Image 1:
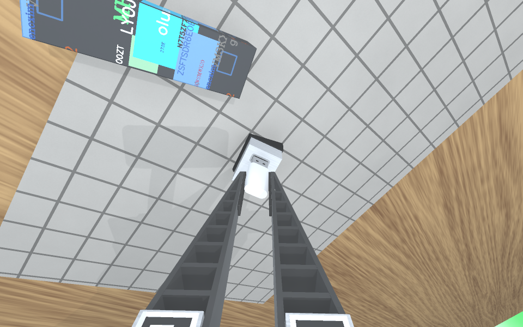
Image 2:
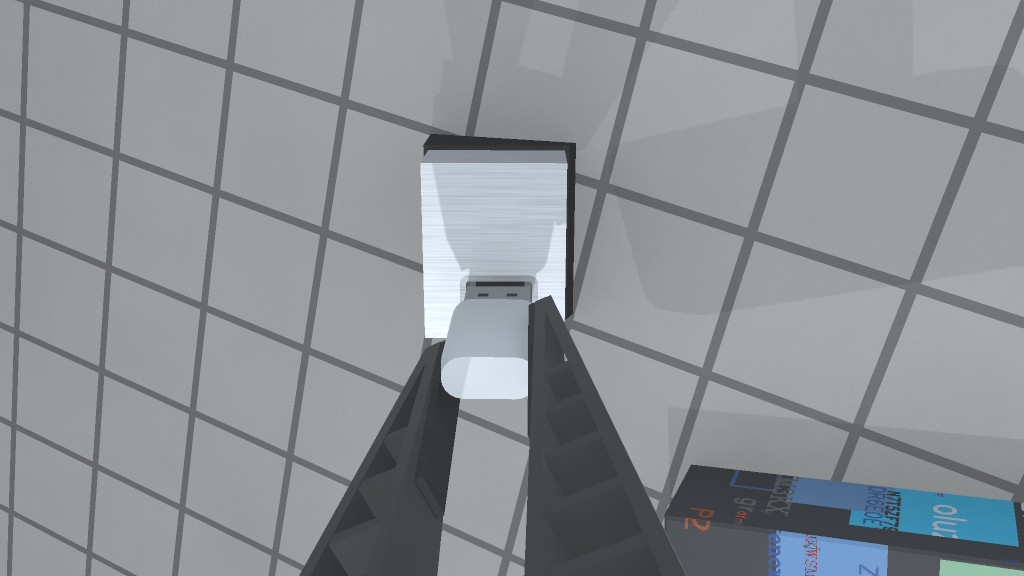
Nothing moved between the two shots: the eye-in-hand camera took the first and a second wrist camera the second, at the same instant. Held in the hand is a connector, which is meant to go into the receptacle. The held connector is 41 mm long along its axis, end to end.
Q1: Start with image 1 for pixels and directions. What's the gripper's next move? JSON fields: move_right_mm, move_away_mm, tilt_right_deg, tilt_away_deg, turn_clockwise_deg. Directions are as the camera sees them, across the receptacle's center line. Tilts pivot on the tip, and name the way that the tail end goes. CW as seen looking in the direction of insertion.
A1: {"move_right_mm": -0.1, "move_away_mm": 0.2, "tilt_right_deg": 0, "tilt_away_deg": 0, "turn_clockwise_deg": 0}
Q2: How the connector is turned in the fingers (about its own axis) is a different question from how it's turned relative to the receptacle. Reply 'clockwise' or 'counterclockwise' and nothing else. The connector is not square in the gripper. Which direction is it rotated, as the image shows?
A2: clockwise
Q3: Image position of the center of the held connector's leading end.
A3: (259, 161)
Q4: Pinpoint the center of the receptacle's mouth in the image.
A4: (259, 161)
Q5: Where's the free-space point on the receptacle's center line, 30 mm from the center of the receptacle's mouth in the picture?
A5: (256, 181)
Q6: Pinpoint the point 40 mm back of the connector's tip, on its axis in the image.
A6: (255, 191)
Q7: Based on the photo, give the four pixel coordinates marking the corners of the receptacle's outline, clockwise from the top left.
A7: (253, 154), (268, 161), (265, 167), (250, 160)
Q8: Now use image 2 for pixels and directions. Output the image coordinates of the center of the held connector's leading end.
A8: (498, 297)
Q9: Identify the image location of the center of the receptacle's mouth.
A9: (498, 294)
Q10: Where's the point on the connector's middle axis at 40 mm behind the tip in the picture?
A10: (489, 376)
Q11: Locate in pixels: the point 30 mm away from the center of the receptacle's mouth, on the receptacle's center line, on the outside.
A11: (493, 349)
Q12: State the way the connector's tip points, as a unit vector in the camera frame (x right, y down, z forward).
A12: [0.02, -0.29, 0.96]
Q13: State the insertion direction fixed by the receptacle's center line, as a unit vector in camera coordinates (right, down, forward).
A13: [0.02, -0.29, 0.96]
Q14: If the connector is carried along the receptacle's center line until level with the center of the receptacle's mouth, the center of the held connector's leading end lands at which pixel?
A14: (498, 295)
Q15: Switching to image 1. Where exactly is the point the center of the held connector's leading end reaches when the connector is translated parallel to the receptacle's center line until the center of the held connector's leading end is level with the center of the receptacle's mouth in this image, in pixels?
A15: (259, 160)
